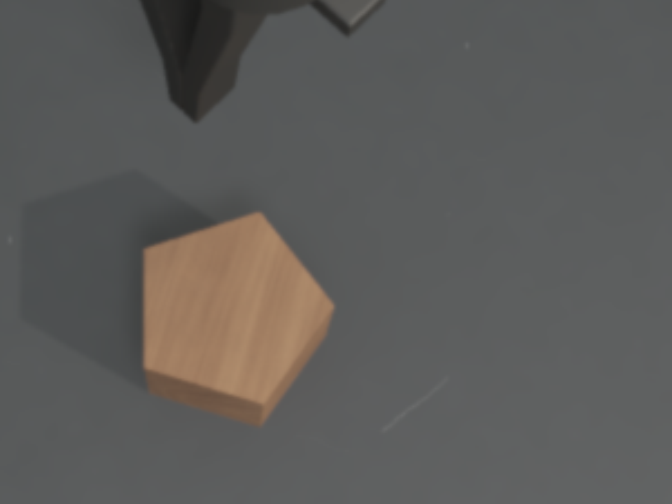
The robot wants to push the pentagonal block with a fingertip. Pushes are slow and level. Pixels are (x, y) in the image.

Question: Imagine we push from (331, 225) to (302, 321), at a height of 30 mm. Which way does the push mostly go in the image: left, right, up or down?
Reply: down

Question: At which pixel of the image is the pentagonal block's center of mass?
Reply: (228, 322)

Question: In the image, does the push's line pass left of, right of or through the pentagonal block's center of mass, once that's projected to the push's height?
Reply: Right of it

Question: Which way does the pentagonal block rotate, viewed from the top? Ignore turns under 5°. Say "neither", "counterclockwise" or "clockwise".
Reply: clockwise
